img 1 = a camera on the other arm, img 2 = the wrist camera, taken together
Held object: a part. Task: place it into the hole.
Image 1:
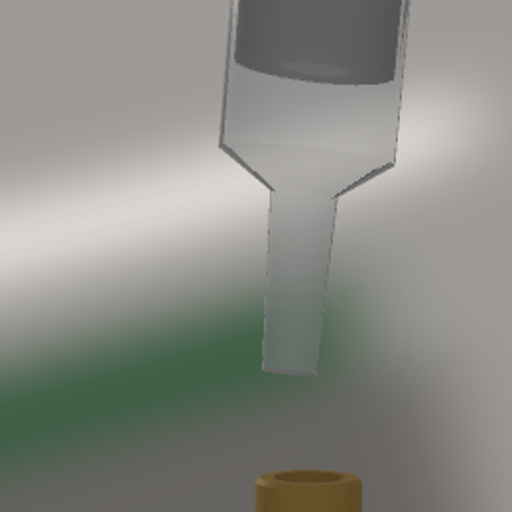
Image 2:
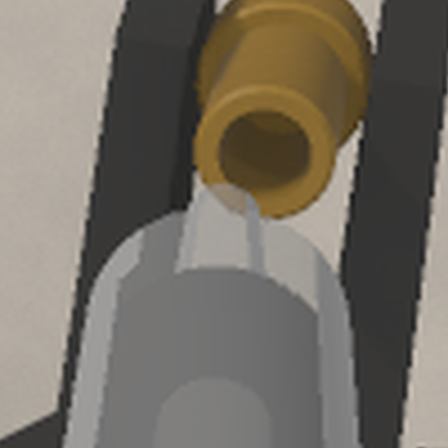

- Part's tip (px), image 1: (288, 372)
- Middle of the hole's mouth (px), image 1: (309, 477)
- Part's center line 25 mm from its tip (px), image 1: (315, 65)
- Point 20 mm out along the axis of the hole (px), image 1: (311, 240)
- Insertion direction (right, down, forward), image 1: [-0.02, 0.99, 0.10]
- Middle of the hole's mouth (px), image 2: (265, 155)
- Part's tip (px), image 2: (223, 218)
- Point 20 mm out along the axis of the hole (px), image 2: (238, 260)
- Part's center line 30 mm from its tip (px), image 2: (213, 424)
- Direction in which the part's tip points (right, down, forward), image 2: [-0.05, -0.33, 0.94]
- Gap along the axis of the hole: 9.0 mm
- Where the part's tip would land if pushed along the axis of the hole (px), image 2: (236, 173)
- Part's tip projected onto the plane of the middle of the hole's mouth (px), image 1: (287, 479)

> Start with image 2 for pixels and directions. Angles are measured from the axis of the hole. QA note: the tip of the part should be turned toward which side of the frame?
Right

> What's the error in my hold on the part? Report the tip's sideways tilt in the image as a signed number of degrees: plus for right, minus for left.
-4°

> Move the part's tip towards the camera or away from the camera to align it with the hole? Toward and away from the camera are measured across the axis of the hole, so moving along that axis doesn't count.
Towards

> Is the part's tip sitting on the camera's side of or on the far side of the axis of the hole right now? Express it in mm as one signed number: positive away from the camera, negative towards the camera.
1.7

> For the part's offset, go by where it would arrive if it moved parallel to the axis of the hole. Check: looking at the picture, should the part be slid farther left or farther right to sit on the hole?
Farther right

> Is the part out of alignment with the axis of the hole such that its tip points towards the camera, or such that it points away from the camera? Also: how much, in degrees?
0°
